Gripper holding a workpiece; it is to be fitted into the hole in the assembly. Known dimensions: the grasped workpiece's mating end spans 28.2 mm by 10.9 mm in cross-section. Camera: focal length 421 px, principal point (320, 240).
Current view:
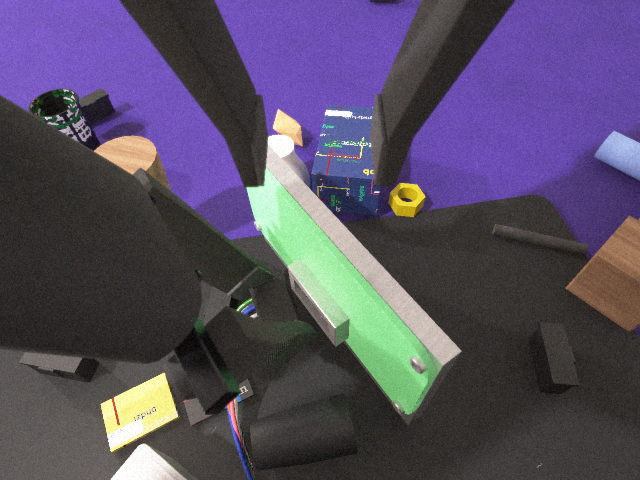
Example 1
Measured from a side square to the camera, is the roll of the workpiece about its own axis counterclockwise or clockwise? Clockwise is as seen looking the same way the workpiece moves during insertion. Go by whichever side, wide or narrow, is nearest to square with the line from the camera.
counterclockwise
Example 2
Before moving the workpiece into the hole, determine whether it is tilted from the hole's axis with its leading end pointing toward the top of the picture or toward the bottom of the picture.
down
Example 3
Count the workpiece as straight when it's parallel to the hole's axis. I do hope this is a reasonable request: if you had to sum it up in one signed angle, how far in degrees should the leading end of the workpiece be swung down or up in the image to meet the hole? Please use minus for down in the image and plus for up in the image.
+7°
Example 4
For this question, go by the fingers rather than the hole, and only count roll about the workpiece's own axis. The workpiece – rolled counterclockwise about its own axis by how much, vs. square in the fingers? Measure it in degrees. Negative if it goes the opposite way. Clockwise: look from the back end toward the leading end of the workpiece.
2
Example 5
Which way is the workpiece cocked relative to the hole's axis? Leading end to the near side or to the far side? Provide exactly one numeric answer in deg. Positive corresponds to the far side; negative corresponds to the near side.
-19
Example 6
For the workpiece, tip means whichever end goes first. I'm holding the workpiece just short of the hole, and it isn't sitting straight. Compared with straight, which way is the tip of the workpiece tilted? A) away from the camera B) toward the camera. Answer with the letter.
B
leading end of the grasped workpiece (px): (294, 303)
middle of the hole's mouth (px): (311, 306)
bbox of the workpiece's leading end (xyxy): [281, 274, 307, 333]
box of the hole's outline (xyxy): [293, 278, 328, 334]
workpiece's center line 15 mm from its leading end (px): (265, 317)
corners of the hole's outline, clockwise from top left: (293, 278), (328, 324), (328, 334), (295, 290)
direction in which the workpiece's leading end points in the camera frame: [0.90, -0.43, -0.02]
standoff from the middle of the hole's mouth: 5.6 mm
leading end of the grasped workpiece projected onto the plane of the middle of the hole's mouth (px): (304, 297)
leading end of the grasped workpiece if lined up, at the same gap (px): (300, 312)
